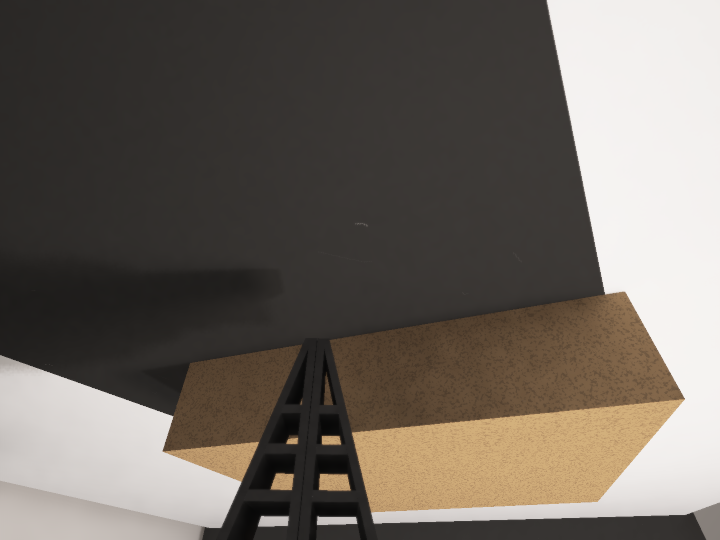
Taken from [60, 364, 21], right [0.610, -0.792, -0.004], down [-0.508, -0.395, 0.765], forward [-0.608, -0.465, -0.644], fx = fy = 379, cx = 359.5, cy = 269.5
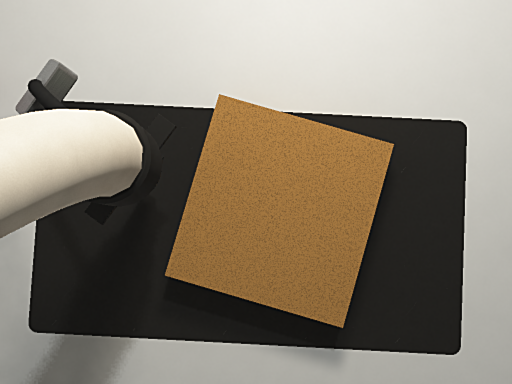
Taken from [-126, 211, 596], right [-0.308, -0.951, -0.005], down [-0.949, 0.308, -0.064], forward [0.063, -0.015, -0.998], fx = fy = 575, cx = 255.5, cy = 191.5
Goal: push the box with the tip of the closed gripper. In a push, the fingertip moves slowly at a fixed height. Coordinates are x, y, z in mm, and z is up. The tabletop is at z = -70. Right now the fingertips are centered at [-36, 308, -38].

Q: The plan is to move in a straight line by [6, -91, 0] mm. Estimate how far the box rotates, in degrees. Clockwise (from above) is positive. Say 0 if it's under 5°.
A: 14
